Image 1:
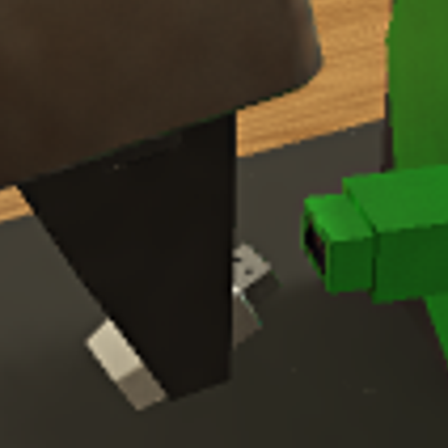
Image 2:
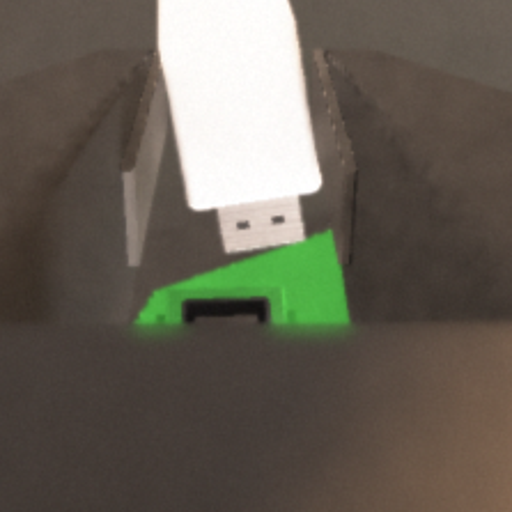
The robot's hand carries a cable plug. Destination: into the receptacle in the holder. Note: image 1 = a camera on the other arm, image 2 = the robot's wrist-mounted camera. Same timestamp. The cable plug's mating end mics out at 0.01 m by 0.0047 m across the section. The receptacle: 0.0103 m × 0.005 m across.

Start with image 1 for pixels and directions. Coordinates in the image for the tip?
(263, 264)

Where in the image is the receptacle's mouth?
(315, 245)

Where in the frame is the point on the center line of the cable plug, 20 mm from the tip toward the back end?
(173, 331)

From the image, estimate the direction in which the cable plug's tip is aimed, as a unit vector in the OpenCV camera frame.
[0.79, -0.60, 0.09]

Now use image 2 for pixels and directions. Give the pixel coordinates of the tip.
(265, 241)

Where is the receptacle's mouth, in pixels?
(226, 316)

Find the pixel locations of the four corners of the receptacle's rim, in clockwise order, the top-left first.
(186, 302), (265, 300), (267, 331), (186, 333)

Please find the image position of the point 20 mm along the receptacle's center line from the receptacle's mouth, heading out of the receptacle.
(224, 202)

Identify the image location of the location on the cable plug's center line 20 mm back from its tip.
(238, 88)

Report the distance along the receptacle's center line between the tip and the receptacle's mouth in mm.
7.8 mm

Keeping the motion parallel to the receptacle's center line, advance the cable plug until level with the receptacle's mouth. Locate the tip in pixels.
(264, 282)

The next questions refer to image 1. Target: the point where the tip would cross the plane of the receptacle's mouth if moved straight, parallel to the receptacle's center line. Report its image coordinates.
(305, 258)

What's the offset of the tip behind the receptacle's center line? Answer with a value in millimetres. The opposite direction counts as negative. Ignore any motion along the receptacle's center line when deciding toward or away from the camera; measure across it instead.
7.4

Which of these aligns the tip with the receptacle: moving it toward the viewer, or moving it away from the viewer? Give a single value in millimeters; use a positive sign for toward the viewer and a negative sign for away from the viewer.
7.4

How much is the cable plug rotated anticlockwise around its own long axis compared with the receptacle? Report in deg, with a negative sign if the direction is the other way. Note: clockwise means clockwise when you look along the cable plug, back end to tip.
-2

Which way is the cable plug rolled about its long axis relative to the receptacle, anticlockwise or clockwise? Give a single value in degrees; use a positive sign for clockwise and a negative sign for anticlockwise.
2

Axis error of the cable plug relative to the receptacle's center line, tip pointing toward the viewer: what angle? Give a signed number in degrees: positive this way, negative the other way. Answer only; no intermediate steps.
8

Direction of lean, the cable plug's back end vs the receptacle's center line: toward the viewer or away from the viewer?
away

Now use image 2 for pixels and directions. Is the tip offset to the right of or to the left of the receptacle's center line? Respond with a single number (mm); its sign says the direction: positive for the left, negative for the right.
-4.9

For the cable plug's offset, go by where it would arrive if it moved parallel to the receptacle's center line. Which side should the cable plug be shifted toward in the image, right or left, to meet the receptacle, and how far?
Left, 4.9 mm
